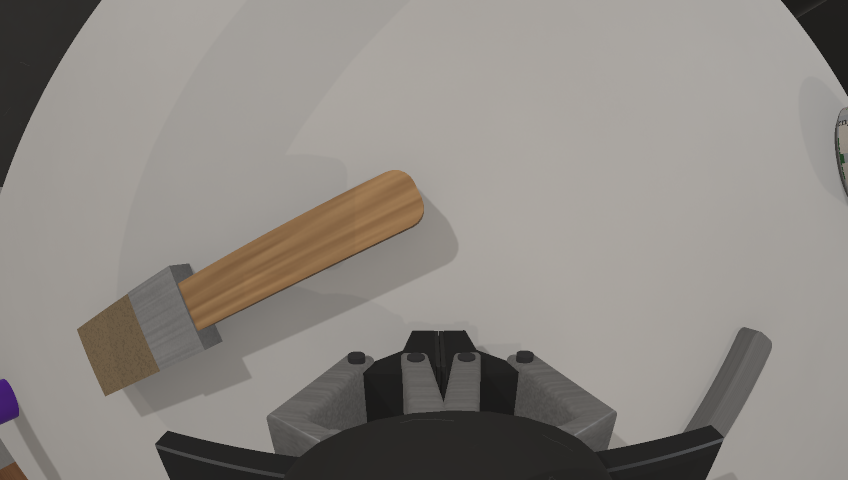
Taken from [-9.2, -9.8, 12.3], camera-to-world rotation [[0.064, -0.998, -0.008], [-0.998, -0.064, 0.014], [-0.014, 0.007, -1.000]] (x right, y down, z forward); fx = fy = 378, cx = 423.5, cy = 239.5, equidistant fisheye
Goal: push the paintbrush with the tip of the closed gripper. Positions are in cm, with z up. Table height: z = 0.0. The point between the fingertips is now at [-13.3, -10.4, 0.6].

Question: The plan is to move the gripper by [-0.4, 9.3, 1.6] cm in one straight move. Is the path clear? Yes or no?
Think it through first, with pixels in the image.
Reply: Path of the gripper's tip: [438, 363] to [162, 353]
Height above the table: 0.6 cm to 2.2 cm
Nothing is in the way.
Answer: Yes

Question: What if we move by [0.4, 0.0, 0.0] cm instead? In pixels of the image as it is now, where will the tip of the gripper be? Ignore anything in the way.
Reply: [439, 351]

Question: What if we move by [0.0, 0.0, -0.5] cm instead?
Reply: [438, 358]
